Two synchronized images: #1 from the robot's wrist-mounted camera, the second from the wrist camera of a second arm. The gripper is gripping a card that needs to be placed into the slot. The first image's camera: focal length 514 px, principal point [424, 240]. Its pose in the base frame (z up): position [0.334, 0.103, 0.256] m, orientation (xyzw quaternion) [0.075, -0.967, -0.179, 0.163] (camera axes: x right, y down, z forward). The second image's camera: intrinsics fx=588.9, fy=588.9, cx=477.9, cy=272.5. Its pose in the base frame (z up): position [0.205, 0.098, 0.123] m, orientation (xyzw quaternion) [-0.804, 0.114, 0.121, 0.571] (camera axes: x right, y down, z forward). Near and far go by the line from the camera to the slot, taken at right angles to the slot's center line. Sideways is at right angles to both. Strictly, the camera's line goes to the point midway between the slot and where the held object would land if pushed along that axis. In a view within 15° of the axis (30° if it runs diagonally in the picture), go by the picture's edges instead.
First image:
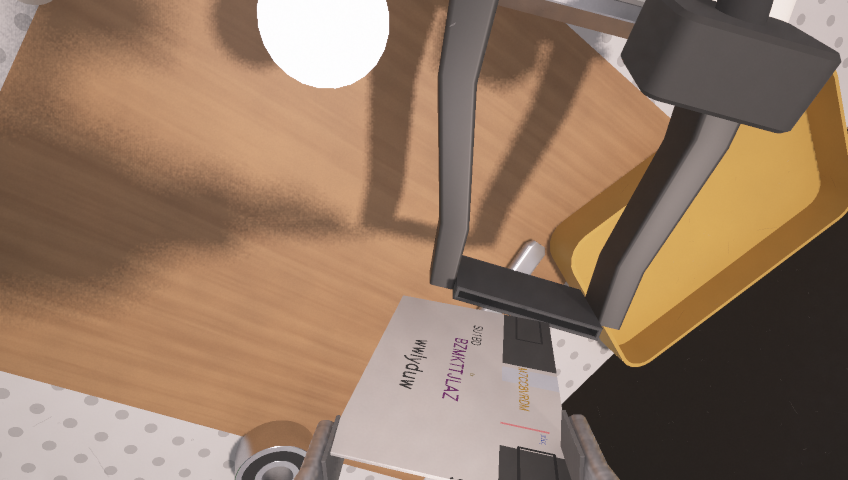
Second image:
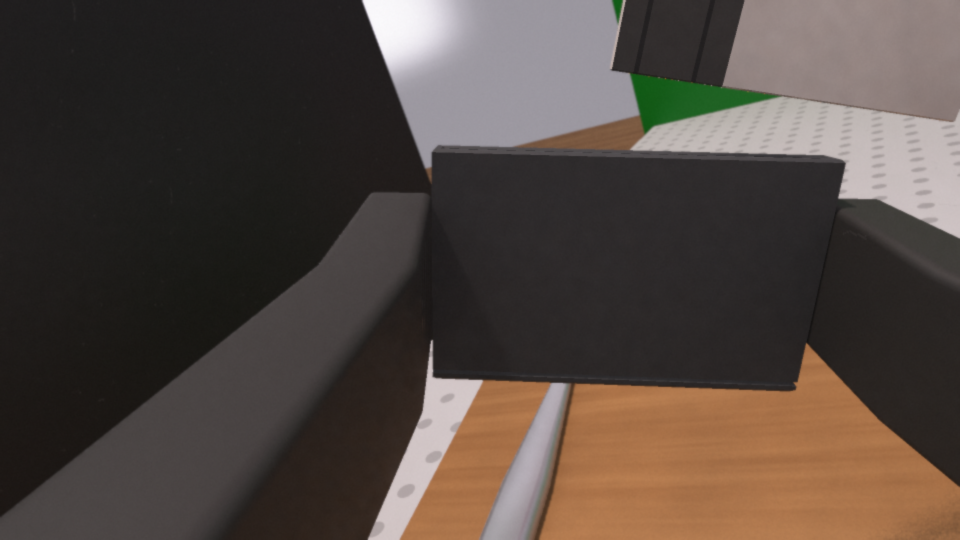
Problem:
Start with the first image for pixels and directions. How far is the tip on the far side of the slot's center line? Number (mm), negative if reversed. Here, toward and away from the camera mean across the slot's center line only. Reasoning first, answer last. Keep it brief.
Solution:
The first image: tip at [474, 309], slot at [528, 314]
The second image: tip at [789, 97], slot at [632, 152]
Let g be the gap along the axis, d the offset away from the first image's camera, and s the offset to the right in the first image
s ≈ -19.2 mm
In the first image it looks -6.6 mm out along the axis: 0.47 g + 0.88 d + 0.09 s = -6.6
In the second image it looks 8.7 mm out along the axis: 0.99 g + 0.09 d - 0.08 s = 8.7
Solving: g = 8.1 mm, d = -9.9 mm
So: -9.9
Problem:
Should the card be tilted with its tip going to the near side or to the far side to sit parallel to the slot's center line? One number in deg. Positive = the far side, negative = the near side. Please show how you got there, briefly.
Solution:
Tip at [474, 309]
50 mm back along its center line: [462, 385]
If it were straight, that would be at [482, 391]
The difference has a component of 8.3 px to the near side
At about 3.14 px/mm, that's 8.3 / 3.14 = 2.6 mm
Its back end leans asin(2.6 / 50) = 3° that way, so its tip points to the far side
So: -3
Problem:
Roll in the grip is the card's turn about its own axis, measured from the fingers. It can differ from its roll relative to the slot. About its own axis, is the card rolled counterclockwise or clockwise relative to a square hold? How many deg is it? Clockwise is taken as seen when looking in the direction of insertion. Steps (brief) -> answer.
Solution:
Across its tip, its midline runs from [406, 296] to [544, 323]
Square in the fingers, that would run from [406, 308] to [546, 311]
So it's rolled about 10° clockwise
So: clockwise, 10 deg
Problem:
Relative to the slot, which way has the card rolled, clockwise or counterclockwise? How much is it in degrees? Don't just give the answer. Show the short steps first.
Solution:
Across its tip, its midline runs from [406, 296] to [544, 323]
Matched to the slot, that would run from [408, 287] to [541, 332]
So it's rolled about 9° counterclockwise
So: counterclockwise, 9 deg
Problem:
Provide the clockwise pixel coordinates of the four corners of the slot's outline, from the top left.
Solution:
[459, 291], [597, 331], [595, 337], [457, 296]
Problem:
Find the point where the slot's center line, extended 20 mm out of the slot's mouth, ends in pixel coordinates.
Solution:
[536, 340]
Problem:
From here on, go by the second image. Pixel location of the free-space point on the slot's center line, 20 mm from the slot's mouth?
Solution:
[648, 3]
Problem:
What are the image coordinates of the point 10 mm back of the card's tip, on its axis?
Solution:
[812, 22]
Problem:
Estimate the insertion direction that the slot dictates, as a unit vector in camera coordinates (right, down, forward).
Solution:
[-0.02, 0.95, 0.32]
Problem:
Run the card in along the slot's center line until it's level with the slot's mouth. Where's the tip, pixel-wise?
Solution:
[779, 155]
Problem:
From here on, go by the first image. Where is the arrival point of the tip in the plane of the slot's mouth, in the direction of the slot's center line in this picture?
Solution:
[473, 300]
